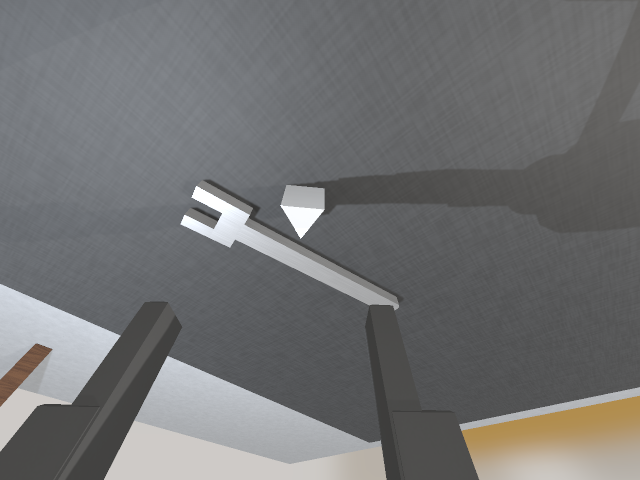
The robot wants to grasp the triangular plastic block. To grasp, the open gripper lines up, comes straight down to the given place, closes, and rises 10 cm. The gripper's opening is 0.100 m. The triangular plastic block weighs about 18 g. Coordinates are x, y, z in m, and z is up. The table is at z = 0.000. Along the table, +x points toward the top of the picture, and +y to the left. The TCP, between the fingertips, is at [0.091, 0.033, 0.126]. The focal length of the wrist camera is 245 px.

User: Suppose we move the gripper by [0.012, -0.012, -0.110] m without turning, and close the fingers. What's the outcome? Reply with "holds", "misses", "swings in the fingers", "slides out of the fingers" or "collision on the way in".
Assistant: holds

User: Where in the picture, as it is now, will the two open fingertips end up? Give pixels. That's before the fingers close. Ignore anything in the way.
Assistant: [247, 195] and [364, 196]

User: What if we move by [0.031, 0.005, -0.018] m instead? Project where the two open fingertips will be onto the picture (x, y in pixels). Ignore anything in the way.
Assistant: [164, 245] and [359, 247]

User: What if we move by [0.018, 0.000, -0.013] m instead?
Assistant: [177, 270] and [366, 273]

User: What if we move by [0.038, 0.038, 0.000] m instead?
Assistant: [60, 258] and [289, 261]

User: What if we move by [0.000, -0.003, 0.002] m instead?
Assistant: [181, 315] and [371, 317]

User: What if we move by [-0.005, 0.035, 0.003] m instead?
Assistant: [112, 321] and [299, 324]

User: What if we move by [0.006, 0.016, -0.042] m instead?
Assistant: [180, 252] and [333, 254]

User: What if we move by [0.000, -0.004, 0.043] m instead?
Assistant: [136, 405] and [393, 410]

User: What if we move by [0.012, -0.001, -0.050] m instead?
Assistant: [207, 238] and [358, 240]
